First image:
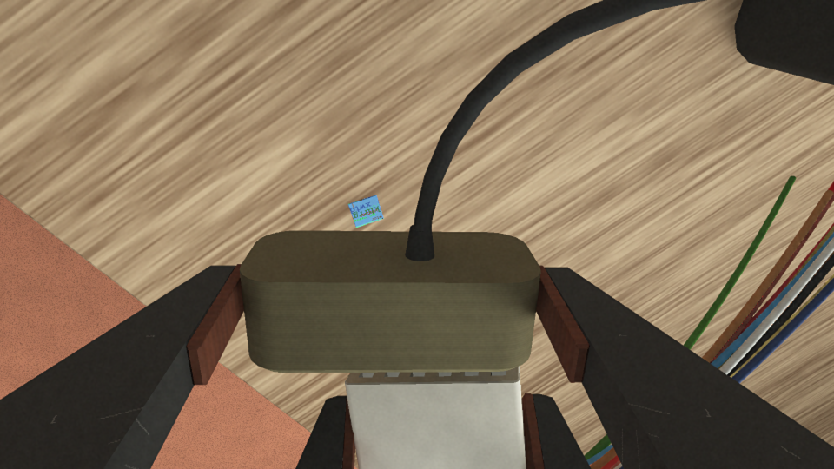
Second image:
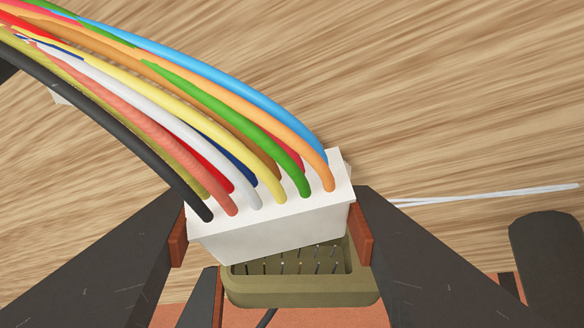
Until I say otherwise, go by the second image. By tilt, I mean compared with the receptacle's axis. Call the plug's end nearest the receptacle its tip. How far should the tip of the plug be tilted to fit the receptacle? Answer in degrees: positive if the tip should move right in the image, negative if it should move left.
-6.8°

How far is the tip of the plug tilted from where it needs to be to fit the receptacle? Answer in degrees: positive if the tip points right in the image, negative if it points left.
+6.8°

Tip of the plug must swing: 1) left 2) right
1

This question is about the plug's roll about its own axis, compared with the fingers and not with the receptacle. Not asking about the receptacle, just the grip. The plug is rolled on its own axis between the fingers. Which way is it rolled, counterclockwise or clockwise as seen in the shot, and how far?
Counterclockwise, 12.0°

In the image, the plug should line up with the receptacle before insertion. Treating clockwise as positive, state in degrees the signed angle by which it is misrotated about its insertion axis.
-11.6°

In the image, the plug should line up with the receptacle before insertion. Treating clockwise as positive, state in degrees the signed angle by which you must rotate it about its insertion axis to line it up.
+11.6°

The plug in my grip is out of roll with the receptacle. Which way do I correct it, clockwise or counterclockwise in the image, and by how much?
Clockwise, by 11.6°.

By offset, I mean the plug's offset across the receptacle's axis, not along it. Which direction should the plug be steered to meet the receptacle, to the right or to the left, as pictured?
It should be steered to the right.

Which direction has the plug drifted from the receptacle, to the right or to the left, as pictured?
It has drifted to the left.

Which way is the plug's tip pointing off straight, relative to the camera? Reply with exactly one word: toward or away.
away

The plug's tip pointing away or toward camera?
away

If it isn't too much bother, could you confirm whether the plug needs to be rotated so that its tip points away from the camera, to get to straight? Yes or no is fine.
No

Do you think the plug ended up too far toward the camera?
No

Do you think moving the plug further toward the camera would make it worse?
No
